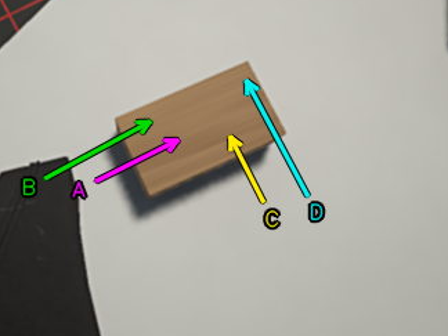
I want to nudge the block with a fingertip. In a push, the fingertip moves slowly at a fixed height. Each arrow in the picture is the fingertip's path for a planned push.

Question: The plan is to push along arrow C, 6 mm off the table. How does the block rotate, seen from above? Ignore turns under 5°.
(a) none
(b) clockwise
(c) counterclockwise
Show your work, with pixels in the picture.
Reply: The push goes from [263, 201] to [230, 137].
In the picture, it goes mostly up.
The center of mass is at [196, 131]. Projected to the push's height, it's at [194, 135].
The push's line passes right of the center of mass.
Pushing up, right of the center of mass, turns it counterclockwise.
Answer: c
